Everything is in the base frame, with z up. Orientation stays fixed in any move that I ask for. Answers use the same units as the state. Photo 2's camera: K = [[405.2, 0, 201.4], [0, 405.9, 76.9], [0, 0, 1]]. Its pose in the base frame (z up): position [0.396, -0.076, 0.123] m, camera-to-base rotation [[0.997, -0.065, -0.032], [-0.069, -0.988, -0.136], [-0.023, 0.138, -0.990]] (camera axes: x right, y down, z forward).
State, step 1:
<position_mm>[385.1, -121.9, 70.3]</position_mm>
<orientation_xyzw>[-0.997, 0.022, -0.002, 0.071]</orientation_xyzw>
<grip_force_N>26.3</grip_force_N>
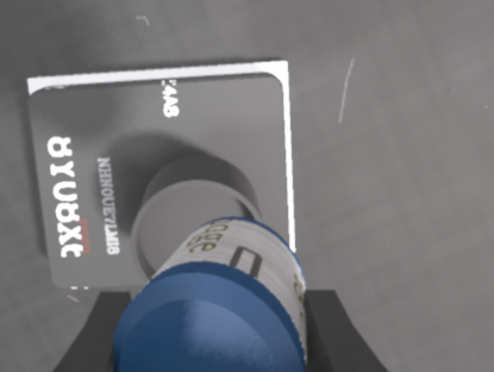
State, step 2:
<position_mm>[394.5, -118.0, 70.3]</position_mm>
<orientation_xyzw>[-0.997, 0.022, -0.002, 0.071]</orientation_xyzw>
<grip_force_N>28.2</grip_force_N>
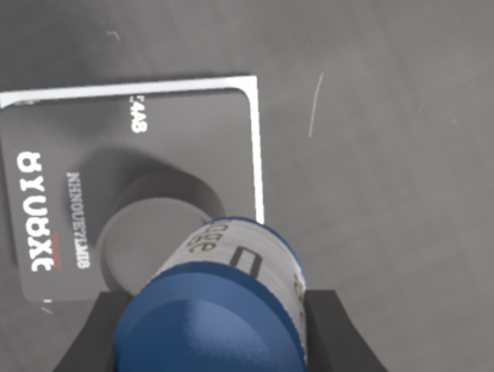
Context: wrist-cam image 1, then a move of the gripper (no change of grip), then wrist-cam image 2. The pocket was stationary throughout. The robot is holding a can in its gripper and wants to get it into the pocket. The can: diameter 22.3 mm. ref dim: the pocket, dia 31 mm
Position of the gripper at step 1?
[385.1, -121.9, 70.3]

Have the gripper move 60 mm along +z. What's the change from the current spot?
[0.0, 0.0, 60.0]
